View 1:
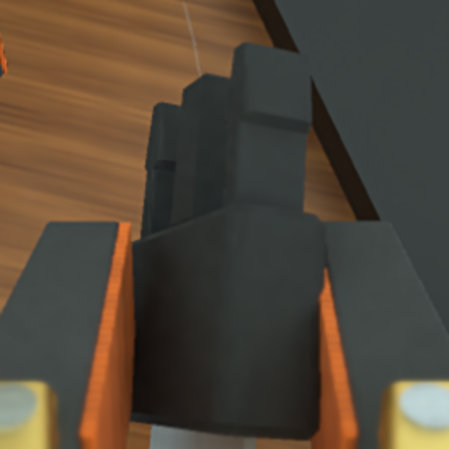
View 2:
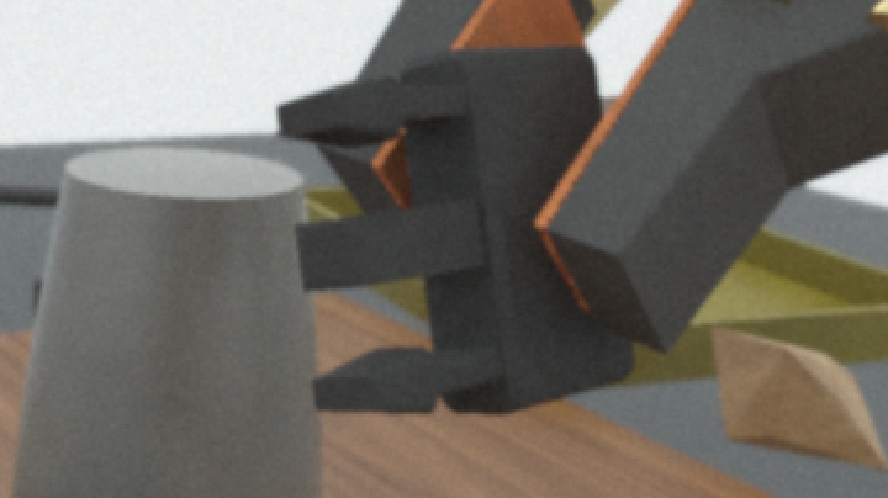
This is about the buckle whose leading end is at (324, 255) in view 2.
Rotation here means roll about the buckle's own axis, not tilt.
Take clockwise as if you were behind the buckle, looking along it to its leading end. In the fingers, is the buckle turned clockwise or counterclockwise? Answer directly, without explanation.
Clockwise

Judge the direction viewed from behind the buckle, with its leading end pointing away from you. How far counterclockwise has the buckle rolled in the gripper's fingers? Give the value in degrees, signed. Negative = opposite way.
-24

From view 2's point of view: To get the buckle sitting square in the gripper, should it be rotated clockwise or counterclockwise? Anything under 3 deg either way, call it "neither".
Clockwise
